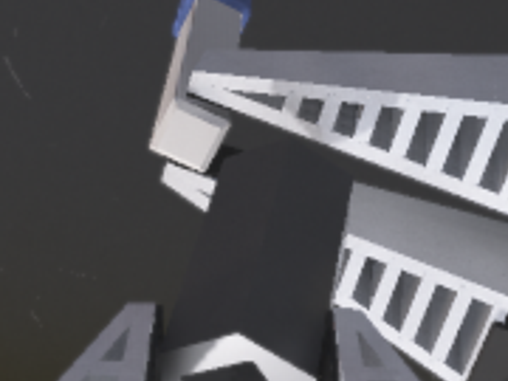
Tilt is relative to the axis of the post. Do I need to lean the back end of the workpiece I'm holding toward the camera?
Yes.

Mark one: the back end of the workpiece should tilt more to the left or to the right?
right

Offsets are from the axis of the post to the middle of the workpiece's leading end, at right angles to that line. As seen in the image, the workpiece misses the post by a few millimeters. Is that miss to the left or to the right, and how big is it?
To the right, 20 mm

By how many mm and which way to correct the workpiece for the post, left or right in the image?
20 mm left
